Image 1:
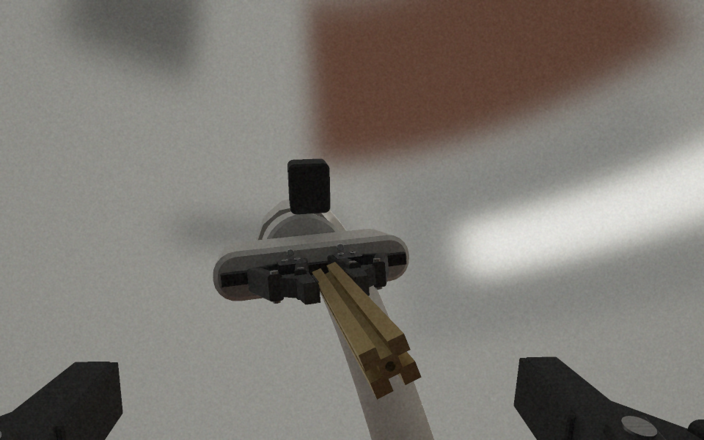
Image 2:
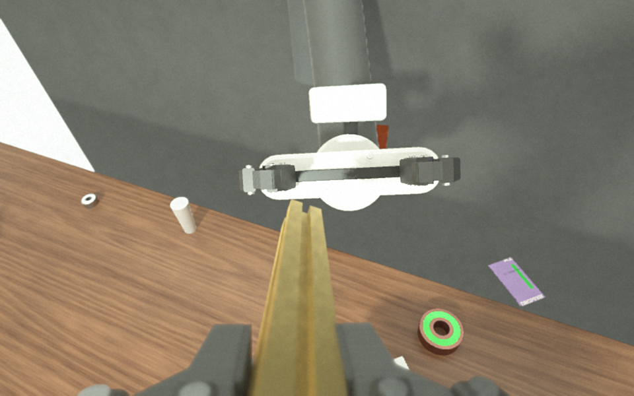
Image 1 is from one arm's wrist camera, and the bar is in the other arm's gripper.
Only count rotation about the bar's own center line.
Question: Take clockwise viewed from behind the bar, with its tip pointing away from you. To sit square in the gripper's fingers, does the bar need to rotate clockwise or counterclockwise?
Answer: Counterclockwise

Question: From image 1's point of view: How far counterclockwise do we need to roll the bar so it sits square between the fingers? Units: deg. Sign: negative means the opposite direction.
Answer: -18

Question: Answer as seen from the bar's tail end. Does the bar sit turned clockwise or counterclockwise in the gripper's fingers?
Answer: Clockwise

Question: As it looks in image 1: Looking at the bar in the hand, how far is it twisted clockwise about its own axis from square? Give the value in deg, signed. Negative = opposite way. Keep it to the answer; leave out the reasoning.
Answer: -18
